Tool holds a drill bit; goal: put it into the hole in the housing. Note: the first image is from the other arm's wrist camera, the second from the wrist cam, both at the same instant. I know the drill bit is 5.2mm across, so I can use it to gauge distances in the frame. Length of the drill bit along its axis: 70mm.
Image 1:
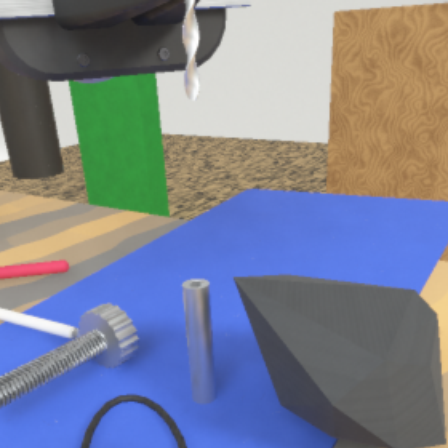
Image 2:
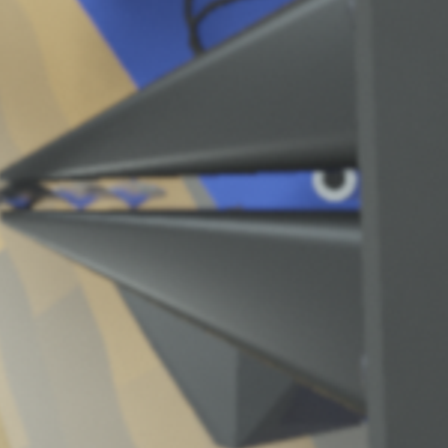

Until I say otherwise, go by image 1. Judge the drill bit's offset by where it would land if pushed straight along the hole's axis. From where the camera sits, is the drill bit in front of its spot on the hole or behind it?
in front
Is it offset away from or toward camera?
Toward
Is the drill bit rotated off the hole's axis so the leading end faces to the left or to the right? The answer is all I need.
Left
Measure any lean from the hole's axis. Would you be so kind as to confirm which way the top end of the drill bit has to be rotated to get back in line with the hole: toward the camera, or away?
Away
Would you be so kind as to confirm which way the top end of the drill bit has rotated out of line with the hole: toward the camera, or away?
Toward
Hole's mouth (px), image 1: (195, 283)
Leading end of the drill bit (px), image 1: (192, 98)
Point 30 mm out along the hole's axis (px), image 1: (189, 204)
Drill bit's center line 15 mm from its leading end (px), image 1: (190, 45)
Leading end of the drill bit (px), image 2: (157, 194)
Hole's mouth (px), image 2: (333, 178)
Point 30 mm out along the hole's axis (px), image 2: (264, 179)
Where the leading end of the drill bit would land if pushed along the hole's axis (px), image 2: (323, 190)
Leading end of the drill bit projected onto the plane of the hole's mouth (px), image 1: (205, 284)
